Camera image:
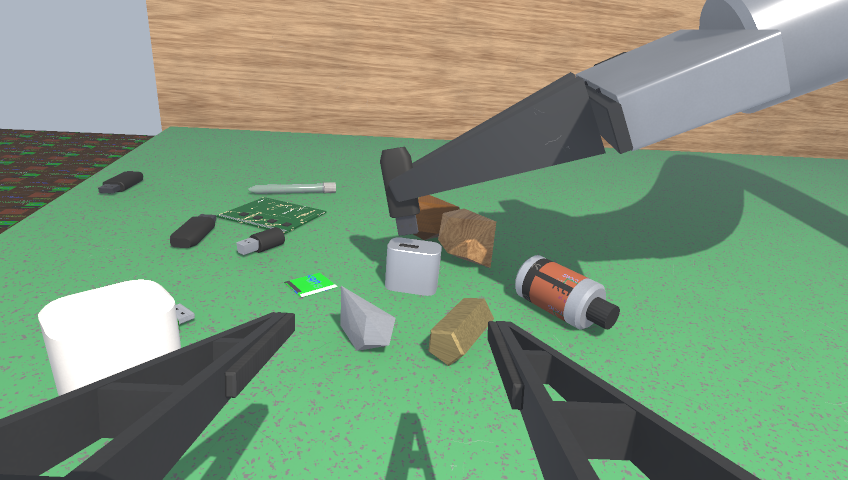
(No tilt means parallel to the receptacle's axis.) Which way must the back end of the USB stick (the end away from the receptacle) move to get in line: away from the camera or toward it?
Toward it
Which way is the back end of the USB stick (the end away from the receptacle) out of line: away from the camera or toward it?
Away from the camera
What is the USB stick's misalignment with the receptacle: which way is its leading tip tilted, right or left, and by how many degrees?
Right, 14 degrees
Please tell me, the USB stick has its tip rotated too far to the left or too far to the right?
Too far to the right.
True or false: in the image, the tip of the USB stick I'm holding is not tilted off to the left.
True
